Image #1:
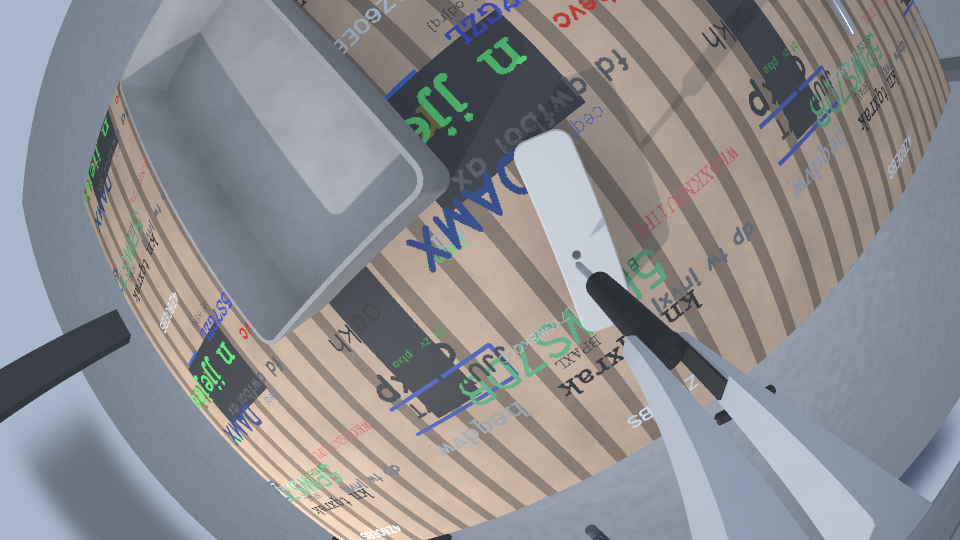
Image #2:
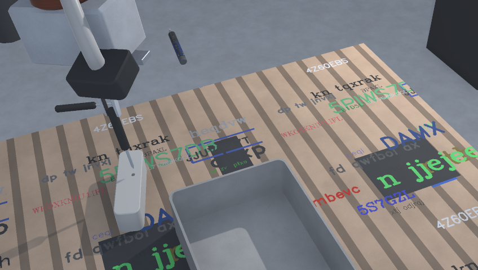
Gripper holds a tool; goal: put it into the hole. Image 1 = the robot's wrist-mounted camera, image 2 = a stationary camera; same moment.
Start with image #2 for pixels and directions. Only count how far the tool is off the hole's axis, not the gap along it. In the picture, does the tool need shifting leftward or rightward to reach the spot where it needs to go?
It needs shifting leftward.

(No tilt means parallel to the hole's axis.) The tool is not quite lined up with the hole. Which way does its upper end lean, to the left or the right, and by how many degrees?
To the left, 5°

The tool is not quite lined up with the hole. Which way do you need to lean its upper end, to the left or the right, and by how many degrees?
To the right, 5°

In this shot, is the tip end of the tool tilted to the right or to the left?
It's tilted to the right.

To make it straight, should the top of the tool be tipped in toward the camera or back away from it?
It should be tipped 4 degrees in toward the camera.

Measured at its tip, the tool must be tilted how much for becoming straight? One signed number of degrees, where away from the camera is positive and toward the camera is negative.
+4°
